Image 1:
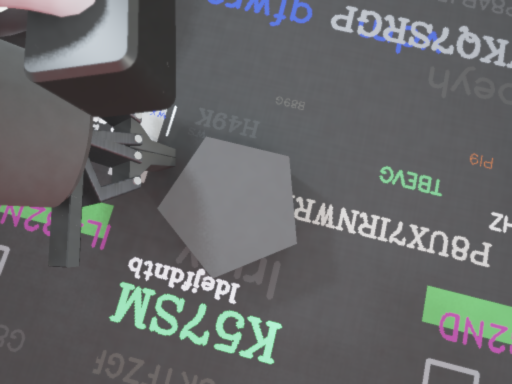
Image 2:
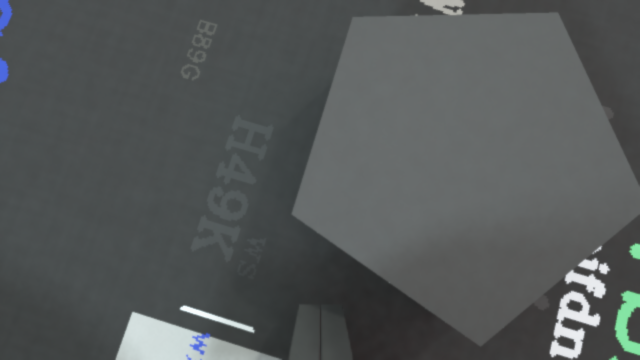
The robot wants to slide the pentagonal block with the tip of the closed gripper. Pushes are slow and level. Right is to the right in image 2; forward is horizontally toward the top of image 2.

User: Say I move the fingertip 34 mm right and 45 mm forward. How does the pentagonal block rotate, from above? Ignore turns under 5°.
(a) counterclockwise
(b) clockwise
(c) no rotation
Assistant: c

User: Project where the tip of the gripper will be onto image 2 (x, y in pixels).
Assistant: (431, 177)

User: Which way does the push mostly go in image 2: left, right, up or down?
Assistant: up

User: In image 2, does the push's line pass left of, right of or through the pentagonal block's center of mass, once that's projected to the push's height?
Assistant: Through it
